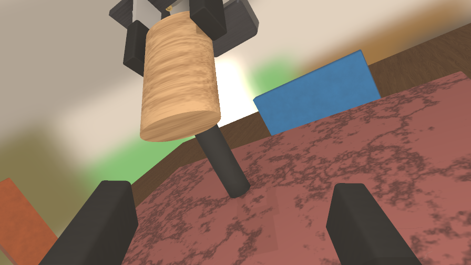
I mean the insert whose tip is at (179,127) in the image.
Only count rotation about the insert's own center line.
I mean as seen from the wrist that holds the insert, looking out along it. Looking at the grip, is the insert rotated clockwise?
No
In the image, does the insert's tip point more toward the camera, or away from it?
Toward
